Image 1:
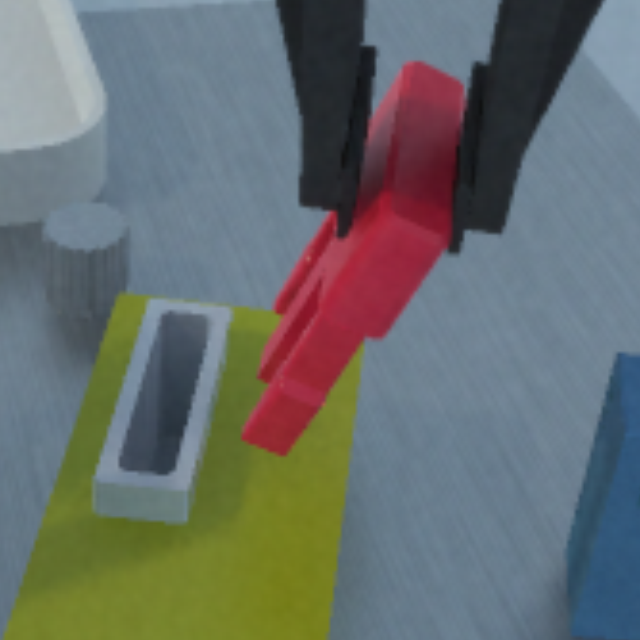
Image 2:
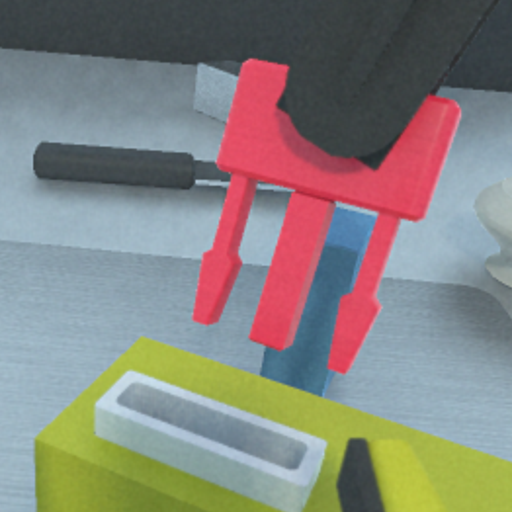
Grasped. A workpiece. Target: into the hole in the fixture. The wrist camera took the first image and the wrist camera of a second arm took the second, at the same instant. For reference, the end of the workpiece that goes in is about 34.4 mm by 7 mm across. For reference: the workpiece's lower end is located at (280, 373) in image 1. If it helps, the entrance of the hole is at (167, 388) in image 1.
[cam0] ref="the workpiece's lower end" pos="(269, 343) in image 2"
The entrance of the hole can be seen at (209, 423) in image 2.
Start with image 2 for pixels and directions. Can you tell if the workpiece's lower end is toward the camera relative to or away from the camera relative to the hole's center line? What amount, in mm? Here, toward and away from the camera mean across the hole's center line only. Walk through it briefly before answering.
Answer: Image 2: leading end at (269, 343), hole at (209, 423)
Image 1: leading end at (280, 373), hole at (167, 388)
Let g be the gap along the axis, d the offset away from image 2's camera, and s the offset to the right in image 2
s ≈ 8.5 mm
In image 2 it looks 16.7 mm out along the axis: 0.78 g + 0.63 d - 0.03 s = 16.7
In image 1 it looks 16.3 mm across the axis (right is positive): 0.99 d + 0.11 s = 16.3
Solving: g = 9.2 mm, d = 15.5 mm
So: away, 15.5 mm

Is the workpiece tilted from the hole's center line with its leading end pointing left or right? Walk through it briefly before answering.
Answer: Leading end at (269, 343)
30 mm back along its center line: (317, 188)
If it were straight, that would be at (298, 194)
The difference has a component of 20.2 px right
At about 5.8 px/mm, that's 20.2 / 5.8 = 3.5 mm
Its tail end leans asin(3.5 / 30) = 7° that way, so its leading end points left
So: left

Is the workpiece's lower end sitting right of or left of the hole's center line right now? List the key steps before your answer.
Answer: Leading end at (269, 343), hole at (209, 423)
Gap along the axis ≈ 9.4 mm
Pushed straight in, it lands at (262, 383)
Its miss has a component of 45.1 px right
Scale that way ≈ 5.28 px/mm
Offset = 45.1 / 5.28 = 8.5 mm
So: right

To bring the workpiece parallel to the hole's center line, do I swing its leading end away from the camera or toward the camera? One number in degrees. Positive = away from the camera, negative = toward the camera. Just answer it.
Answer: 19

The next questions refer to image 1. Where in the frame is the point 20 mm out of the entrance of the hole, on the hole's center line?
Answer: (171, 288)

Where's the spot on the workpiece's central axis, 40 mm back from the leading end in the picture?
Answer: (400, 186)

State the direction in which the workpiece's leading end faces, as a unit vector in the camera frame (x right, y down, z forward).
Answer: [-0.49, 0.70, 0.52]

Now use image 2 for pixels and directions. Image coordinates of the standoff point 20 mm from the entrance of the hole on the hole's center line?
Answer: (223, 329)

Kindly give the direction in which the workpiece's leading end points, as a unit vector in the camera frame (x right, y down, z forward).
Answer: [-0.25, 0.93, 0.25]

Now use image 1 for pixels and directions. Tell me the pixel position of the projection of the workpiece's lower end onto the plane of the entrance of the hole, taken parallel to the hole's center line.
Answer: (276, 418)
